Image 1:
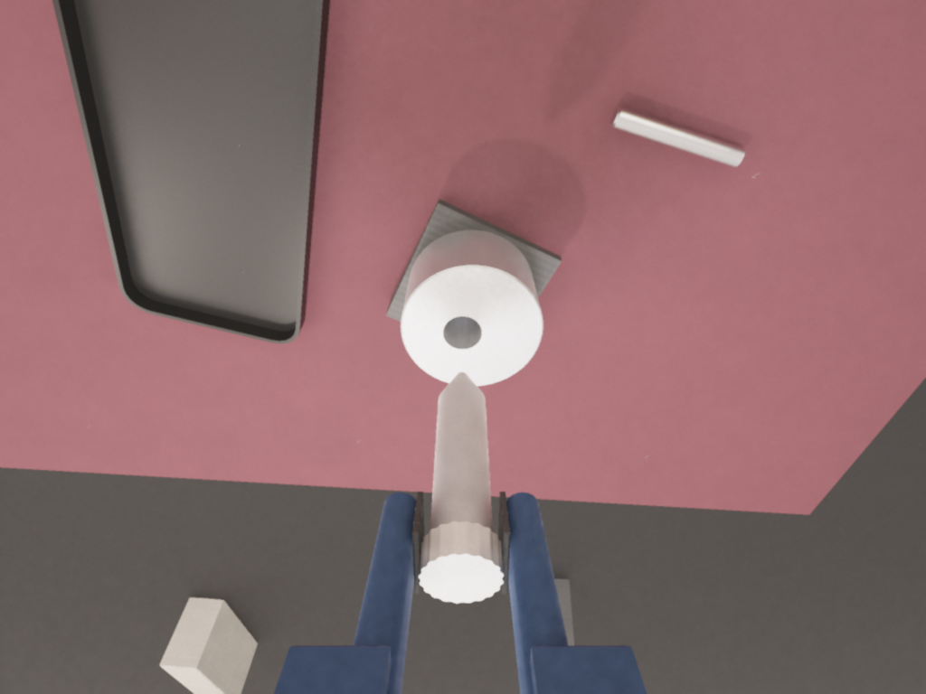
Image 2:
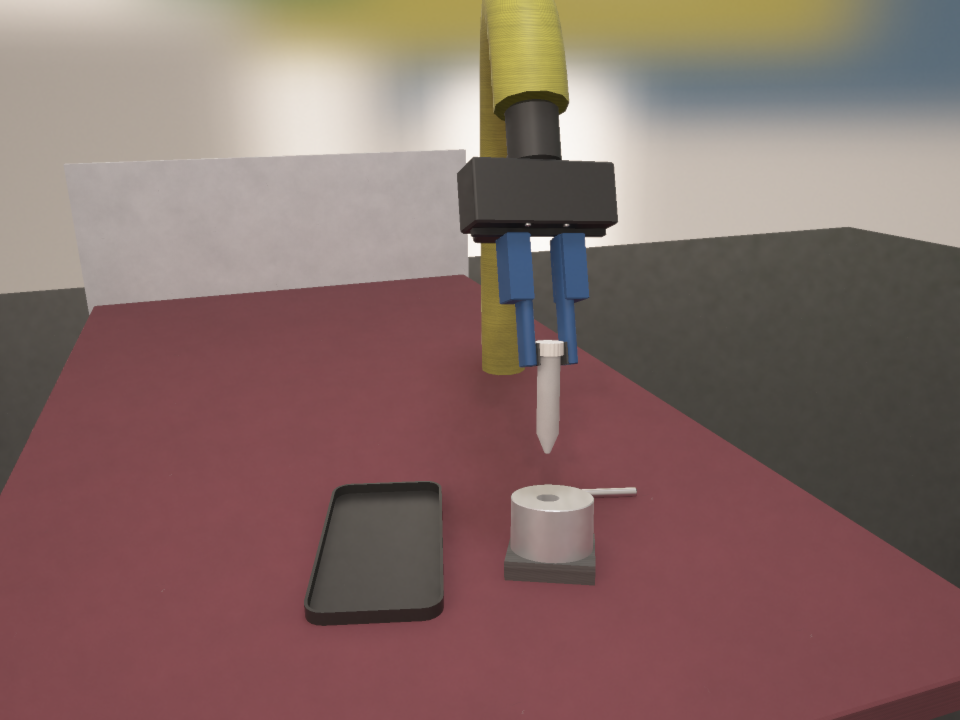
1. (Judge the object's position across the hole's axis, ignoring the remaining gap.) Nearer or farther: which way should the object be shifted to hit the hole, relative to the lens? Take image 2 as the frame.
Nearer
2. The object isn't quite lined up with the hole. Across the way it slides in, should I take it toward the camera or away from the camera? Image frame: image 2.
toward
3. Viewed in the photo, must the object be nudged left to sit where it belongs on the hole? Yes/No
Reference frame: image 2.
No
